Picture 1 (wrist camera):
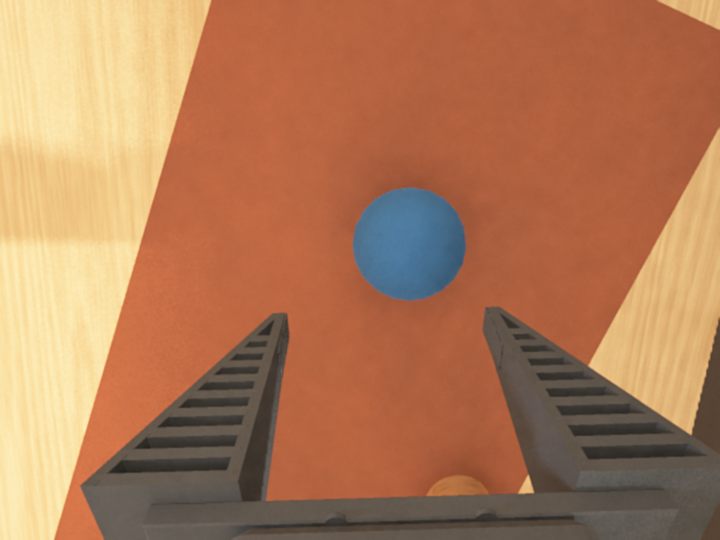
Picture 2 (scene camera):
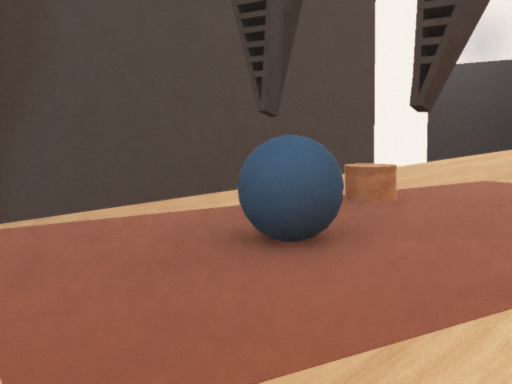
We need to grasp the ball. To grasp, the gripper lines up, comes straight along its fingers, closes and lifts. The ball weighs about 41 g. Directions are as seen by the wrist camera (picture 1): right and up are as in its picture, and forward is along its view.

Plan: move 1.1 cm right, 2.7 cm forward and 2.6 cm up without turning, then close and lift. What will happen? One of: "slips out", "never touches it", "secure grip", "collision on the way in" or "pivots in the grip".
secure grip
